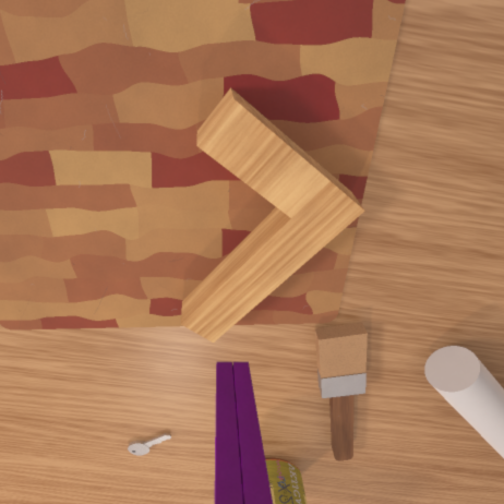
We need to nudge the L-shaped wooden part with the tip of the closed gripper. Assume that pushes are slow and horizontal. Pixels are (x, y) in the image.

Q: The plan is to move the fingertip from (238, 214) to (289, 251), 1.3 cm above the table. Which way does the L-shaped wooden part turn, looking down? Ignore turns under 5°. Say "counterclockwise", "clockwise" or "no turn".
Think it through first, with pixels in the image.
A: In the image, it goes mostly right.
The center of mass is at (261, 230).
The push's line passes through the center of mass.
Pushing right, through the center of mass, slides it with almost no turn.
Answer: no turn
